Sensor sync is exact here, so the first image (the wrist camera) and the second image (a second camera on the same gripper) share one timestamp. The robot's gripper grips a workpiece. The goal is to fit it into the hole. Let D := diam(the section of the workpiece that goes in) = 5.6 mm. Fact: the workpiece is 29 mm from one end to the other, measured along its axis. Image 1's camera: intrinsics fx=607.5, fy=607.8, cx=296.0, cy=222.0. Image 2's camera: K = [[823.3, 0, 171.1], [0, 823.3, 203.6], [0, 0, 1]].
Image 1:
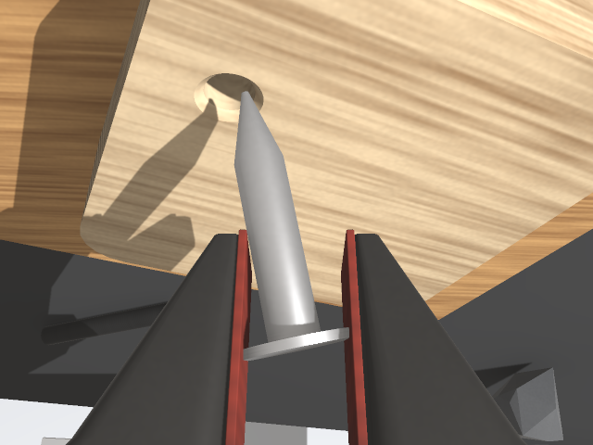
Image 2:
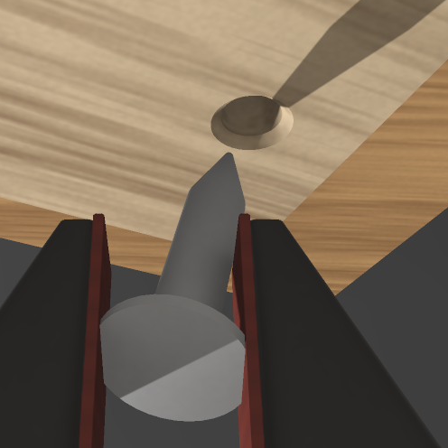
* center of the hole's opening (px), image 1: (229, 98)
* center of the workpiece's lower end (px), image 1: (245, 93)
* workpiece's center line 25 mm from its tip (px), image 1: (288, 308)
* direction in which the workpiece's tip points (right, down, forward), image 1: [-0.20, -0.95, 0.23]
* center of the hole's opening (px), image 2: (251, 123)
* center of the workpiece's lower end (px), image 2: (229, 155)
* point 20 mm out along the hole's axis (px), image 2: (265, 298)
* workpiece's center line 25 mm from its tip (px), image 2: (181, 325)
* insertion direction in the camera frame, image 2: [0.00, -0.81, 0.58]
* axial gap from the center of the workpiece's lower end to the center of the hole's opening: 1.8 mm
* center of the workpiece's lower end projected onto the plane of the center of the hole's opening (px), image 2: (228, 142)
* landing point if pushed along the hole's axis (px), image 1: (245, 81)

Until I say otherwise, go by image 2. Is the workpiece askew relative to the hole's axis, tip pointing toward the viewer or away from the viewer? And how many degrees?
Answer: away, 19°

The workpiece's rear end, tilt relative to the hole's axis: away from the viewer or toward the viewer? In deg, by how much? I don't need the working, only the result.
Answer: toward, 19°

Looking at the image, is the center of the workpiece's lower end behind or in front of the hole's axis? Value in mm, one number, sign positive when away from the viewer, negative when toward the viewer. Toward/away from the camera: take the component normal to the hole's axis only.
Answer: 2.6

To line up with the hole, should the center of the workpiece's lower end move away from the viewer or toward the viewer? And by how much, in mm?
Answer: toward, 2.6 mm

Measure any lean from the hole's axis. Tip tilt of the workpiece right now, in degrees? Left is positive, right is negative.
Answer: -10°

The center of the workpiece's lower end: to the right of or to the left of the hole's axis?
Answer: left
